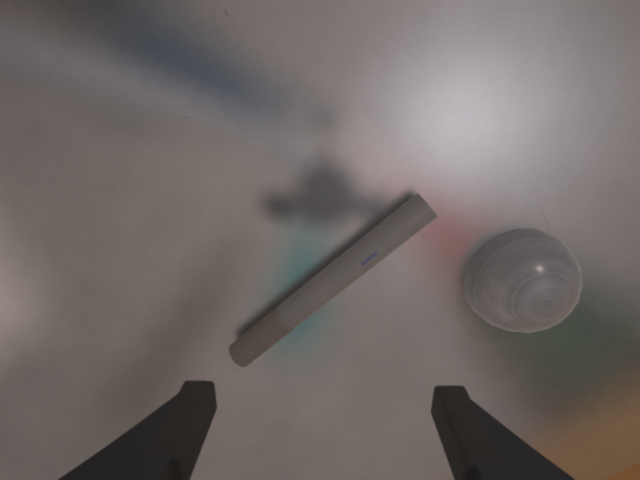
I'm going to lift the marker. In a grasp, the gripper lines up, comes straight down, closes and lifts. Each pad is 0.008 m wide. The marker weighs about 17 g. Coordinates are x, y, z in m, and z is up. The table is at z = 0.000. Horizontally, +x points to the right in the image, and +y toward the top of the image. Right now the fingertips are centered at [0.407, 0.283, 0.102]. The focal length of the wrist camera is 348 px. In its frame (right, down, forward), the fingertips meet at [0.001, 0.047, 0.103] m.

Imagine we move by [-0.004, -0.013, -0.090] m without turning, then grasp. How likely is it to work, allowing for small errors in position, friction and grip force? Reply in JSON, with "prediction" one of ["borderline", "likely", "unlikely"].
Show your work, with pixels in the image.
Open fingertips: [260, 292] and [376, 294]
Their height above the table: 0.011 m
Way in: clear.
The fingers overlap it by 0.005 m from their tips.
They meet a corner or a slope.
That's too steep for friction to hold.
Answer: {"prediction": "unlikely"}
